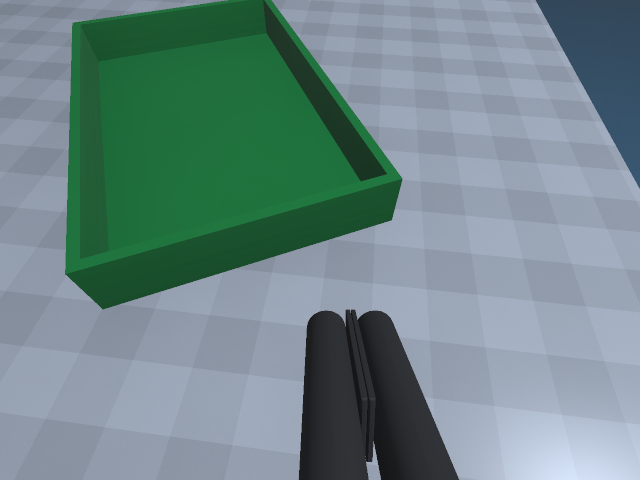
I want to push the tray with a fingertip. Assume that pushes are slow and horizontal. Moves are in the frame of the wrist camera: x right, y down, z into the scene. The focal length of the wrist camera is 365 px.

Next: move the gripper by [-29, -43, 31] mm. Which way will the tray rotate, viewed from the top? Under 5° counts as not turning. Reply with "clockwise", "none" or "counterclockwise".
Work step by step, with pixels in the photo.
The push goes from [349, 332] to [268, 201].
In the photo, it goes mostly up.
The center of mass is at [211, 116]. Projected to the push's height, it's at [209, 111].
The push's line passes through the center of mass.
Pushing up, through the center of mass, slides it with almost no turn.
Answer: none
